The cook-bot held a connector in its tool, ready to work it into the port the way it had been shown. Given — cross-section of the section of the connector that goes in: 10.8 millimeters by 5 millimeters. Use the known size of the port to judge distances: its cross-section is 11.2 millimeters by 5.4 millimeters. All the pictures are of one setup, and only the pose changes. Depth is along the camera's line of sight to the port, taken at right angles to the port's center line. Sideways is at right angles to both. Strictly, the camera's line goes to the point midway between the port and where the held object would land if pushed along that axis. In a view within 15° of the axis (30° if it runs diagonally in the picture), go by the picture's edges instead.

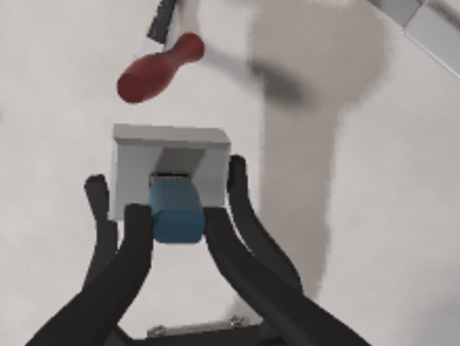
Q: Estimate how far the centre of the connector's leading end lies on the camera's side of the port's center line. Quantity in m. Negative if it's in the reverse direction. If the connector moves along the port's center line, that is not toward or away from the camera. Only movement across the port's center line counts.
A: 0.000

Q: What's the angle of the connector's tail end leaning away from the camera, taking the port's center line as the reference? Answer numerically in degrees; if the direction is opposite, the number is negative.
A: 0

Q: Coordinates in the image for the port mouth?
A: (169, 182)

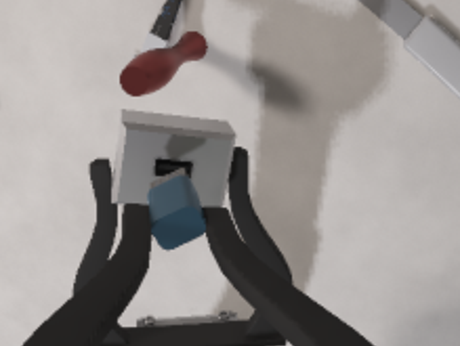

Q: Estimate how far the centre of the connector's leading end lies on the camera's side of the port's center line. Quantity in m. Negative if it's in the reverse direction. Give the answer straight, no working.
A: -0.001

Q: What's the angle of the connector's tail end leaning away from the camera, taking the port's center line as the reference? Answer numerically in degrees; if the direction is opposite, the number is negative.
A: 2

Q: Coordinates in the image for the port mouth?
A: (173, 168)

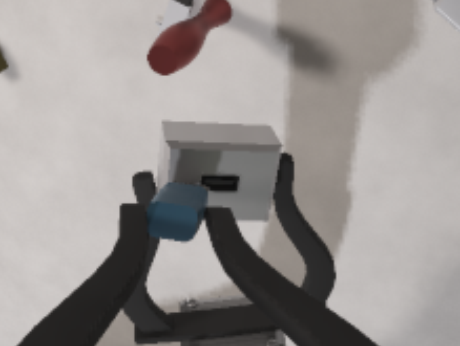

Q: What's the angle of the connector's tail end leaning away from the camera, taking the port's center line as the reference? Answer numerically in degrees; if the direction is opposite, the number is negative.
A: -18

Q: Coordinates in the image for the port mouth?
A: (219, 183)

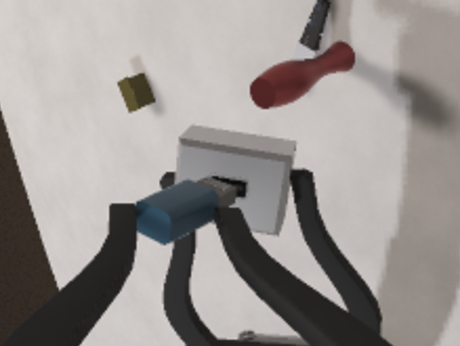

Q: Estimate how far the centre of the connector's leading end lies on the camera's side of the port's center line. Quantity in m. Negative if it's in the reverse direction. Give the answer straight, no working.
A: 0.002

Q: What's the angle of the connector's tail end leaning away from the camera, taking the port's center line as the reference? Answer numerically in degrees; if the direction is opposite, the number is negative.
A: 11

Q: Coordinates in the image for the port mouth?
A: (228, 186)

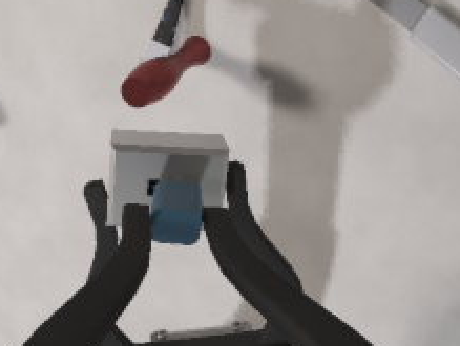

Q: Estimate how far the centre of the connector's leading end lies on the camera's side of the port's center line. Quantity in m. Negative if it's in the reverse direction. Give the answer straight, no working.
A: 0.001

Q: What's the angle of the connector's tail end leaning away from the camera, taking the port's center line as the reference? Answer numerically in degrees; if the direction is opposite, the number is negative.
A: -1

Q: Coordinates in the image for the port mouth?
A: (166, 188)
